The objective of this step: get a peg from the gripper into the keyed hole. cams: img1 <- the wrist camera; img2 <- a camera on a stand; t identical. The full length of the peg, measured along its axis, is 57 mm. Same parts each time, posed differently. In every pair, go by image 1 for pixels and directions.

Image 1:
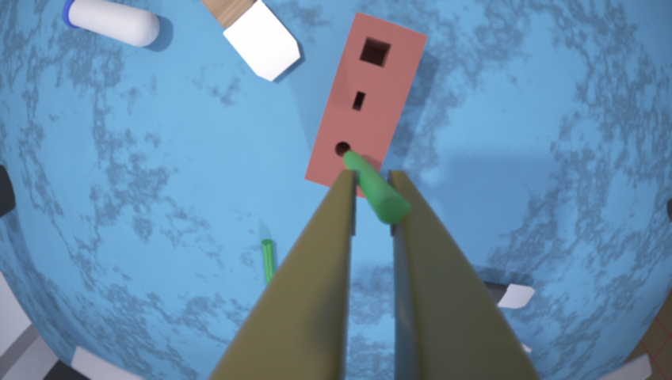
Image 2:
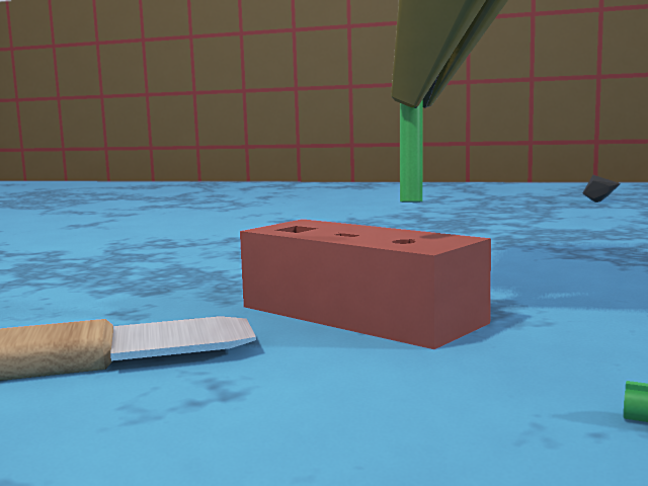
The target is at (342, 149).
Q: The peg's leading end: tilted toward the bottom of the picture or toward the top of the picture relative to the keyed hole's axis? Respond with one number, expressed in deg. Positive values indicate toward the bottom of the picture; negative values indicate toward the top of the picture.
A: 3
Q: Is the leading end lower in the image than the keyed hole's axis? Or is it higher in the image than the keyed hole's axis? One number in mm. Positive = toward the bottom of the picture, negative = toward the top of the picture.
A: 1
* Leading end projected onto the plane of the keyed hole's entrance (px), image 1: (352, 152)
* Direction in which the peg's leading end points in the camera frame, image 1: [-0.11, -0.31, 0.94]
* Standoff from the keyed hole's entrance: 12 mm

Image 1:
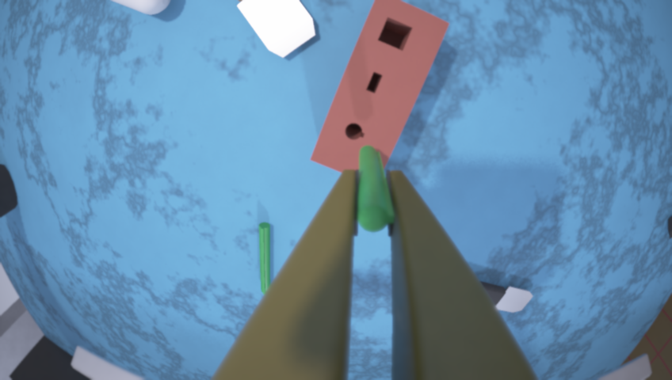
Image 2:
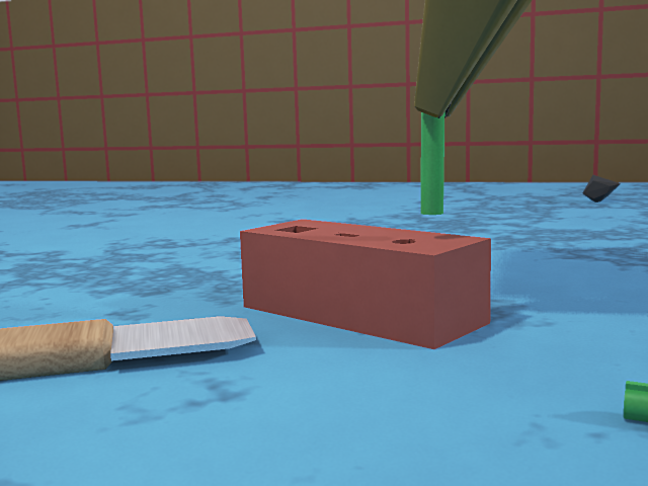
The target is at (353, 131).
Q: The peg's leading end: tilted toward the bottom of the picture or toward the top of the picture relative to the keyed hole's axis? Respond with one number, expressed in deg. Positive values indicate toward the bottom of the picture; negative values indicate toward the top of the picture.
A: -1
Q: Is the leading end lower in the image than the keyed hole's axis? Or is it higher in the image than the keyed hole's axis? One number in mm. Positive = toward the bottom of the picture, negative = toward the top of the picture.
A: 8
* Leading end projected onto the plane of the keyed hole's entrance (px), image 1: (367, 148)
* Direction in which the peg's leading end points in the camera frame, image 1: [0.08, -0.39, 0.92]
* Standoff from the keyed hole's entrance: 8 mm

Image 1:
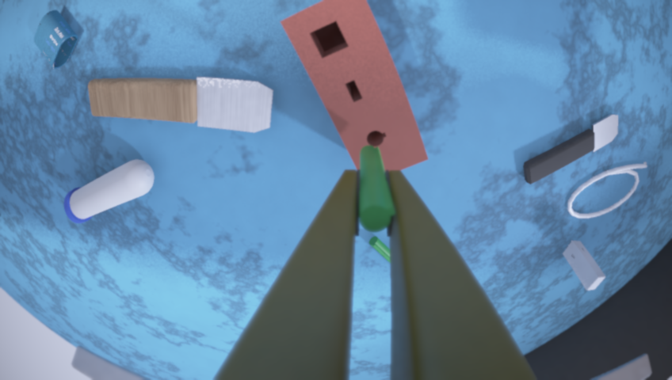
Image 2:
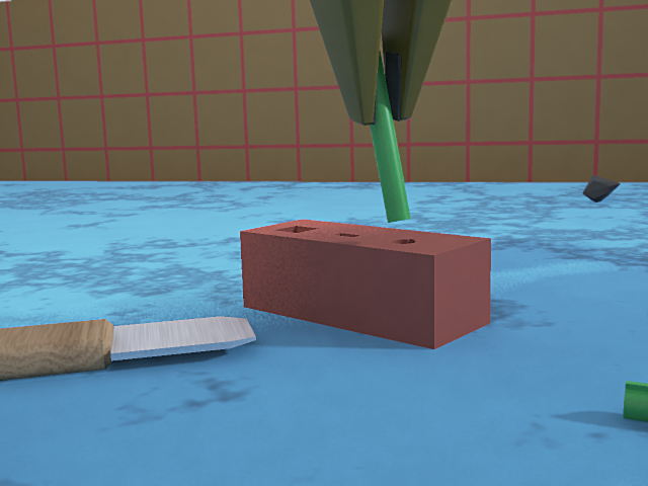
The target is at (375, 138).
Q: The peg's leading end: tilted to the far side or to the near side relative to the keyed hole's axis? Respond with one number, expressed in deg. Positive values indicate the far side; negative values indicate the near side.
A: 12
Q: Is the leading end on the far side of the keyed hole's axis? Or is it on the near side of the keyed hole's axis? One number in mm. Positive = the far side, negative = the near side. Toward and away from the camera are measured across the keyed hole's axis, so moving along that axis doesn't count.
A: 2
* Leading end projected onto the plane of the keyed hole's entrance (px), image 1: (366, 146)
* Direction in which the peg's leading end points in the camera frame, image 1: [0.08, -0.39, 0.92]
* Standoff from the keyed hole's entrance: 8 mm

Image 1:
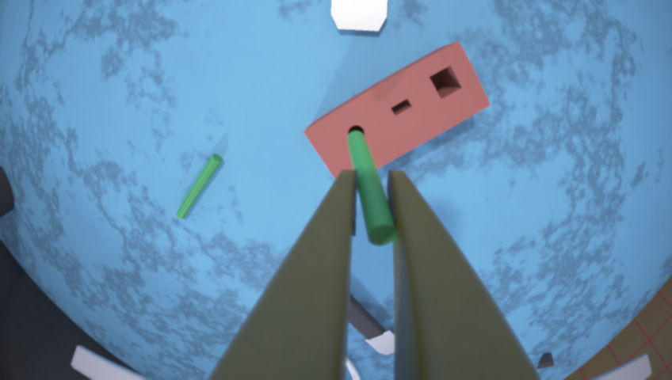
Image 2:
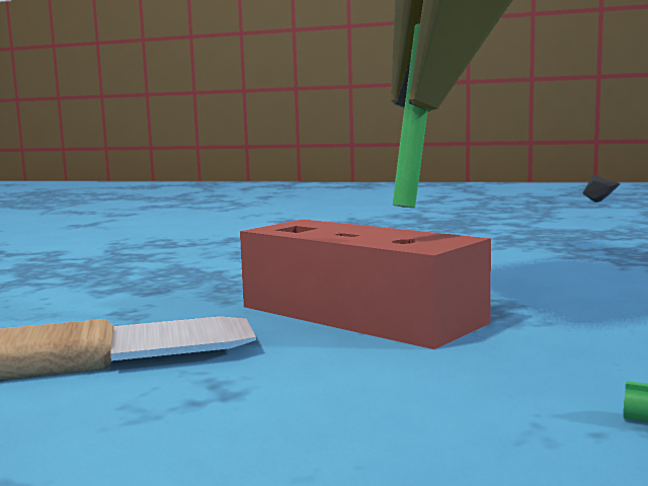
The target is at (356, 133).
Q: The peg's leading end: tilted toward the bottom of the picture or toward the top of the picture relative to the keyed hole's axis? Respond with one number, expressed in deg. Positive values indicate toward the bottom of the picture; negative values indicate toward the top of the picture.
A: -12
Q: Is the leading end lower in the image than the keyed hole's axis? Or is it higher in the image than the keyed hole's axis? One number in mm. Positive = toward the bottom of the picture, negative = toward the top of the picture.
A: 0
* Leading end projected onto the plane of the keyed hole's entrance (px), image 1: (356, 133)
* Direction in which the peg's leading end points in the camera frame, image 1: [-0.06, -0.57, 0.82]
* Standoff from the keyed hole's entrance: 11 mm

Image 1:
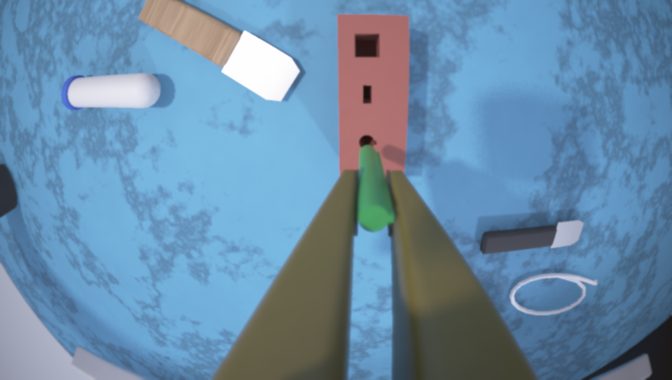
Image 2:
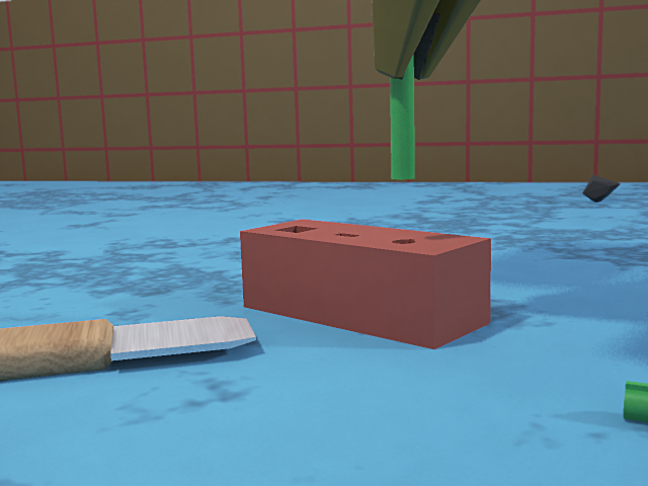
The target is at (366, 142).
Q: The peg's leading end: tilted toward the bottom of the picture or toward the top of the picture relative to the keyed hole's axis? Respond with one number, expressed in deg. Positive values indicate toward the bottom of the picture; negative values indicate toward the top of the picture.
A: 0
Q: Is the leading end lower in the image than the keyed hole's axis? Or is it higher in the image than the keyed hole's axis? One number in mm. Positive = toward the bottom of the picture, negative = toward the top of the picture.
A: 0
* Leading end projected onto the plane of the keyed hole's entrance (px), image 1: (366, 142)
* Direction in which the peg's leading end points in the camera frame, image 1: [0.08, -0.39, 0.92]
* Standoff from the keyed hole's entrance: 20 mm

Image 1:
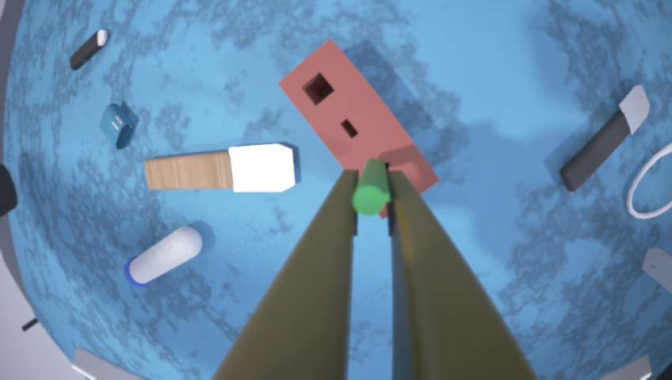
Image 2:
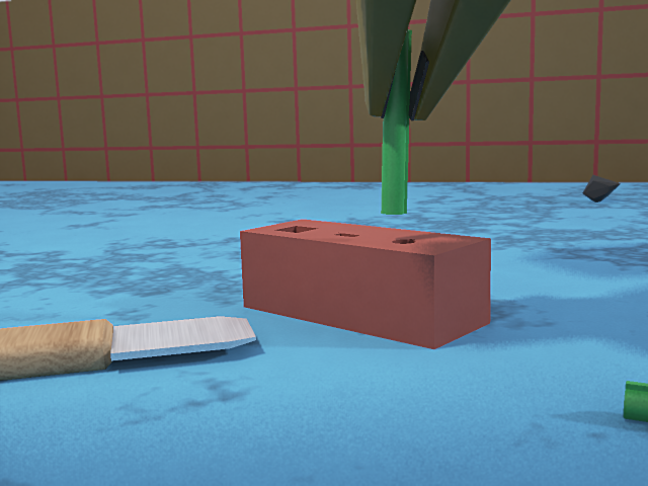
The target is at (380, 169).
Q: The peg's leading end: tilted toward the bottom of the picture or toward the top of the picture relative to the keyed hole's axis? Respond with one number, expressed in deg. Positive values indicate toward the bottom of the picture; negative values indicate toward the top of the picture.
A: 2
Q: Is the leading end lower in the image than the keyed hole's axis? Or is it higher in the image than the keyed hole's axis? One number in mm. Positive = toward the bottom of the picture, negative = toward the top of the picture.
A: -3
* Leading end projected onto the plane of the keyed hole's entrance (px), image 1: (374, 163)
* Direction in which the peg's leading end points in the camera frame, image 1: [0.14, -0.22, 0.96]
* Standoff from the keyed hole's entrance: 9 mm
